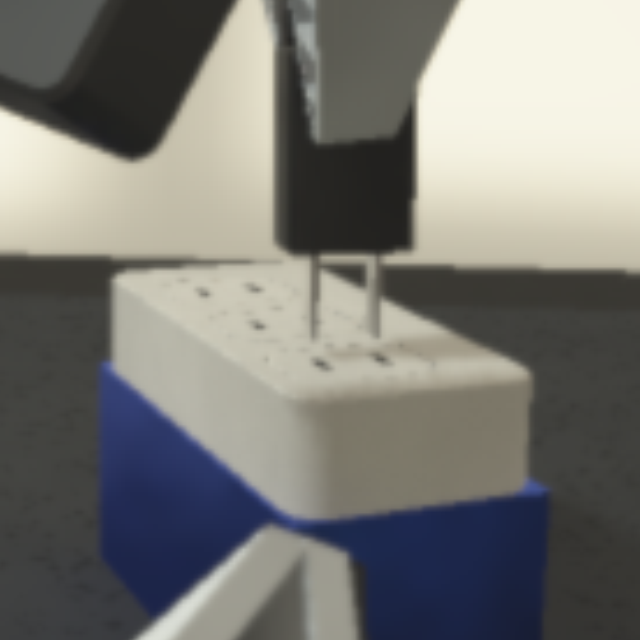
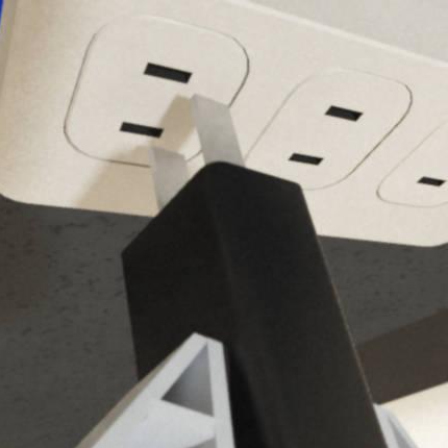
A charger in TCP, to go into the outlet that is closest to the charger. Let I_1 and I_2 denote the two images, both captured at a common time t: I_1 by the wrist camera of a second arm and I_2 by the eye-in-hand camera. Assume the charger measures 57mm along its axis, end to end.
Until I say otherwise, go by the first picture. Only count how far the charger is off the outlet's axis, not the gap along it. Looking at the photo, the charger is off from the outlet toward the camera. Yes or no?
No
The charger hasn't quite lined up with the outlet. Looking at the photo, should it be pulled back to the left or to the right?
It should be pulled back to the right.
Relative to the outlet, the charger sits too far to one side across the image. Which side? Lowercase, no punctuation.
left
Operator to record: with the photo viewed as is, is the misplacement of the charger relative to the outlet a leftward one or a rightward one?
Leftward
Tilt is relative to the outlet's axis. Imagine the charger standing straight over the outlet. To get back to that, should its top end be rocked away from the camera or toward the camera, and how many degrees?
Toward the camera, 2 degrees.
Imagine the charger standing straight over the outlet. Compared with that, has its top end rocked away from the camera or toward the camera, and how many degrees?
Away from the camera, 2 degrees.
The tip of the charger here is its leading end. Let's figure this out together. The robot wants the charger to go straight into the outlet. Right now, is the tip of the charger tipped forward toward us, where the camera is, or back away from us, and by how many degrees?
Forward toward us, 2 degrees.
